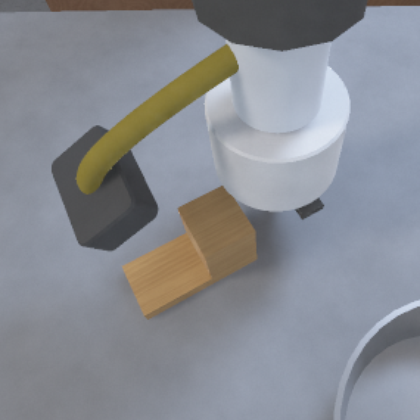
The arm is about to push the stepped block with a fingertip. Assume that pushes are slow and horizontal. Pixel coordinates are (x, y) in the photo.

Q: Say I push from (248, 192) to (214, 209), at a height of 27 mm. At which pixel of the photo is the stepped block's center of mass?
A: (207, 244)

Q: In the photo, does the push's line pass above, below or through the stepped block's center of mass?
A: Above it

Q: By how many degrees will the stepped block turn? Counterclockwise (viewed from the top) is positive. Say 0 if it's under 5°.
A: 9
